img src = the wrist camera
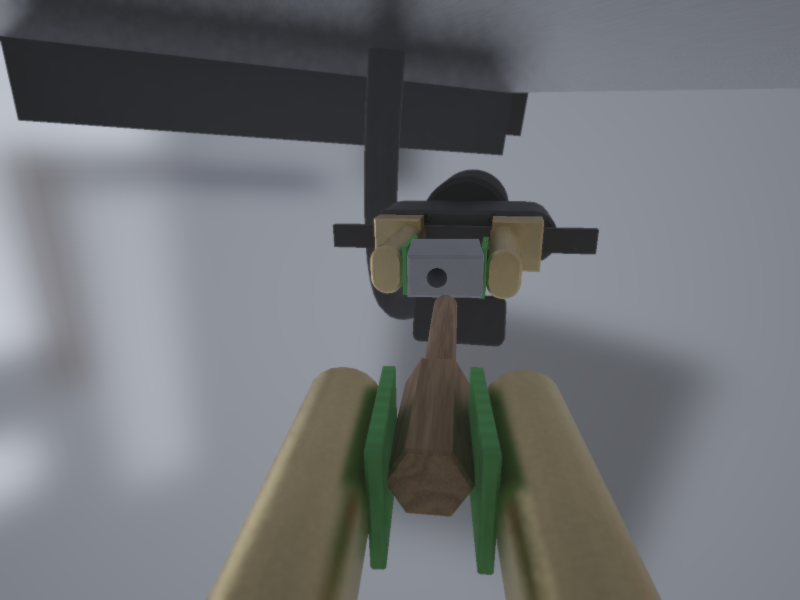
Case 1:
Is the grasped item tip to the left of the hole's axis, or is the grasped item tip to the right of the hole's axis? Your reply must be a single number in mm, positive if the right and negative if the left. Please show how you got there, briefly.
Tip at (445, 305), hole at (436, 278)
Gap along the axis ≈ 27.1 mm
Pushed straight in, it lands at (445, 278)
Its miss has a component of 8.7 px to the right
Scale that way ≈ 2.9 px/mm
Offset = 8.7 / 2.9 = 3.0 mm
=> +3.0
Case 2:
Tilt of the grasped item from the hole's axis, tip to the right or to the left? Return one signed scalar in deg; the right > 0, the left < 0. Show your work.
Tip at (445, 305)
50 mm back along its center line: (437, 393)
If it were straight, that would be at (445, 397)
The difference has a component of 8.8 px to the left
At about 5.38 px/mm, that's 8.8 / 5.38 = 1.6 mm
Its tail end leans asin(1.6 / 50) = 2° that way, so its tip points to the right
=> +2
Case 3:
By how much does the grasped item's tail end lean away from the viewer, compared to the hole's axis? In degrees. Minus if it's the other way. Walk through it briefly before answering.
Tip at (445, 305)
50 mm back along its center line: (437, 393)
If it were straight, that would be at (445, 397)
The difference has a component of 2.8 px toward the viewer
At about 4.67 px/mm, that's 2.8 / 4.67 = 0.6 mm
Its tail end leans asin(0.6 / 50) = 1° that way, so its tip points away from the viewer
=> -1
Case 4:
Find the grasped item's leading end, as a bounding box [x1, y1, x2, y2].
[436, 296, 454, 313]
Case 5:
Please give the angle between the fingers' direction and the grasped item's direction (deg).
3 deg
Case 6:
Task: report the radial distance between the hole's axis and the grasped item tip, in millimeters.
3.0 mm
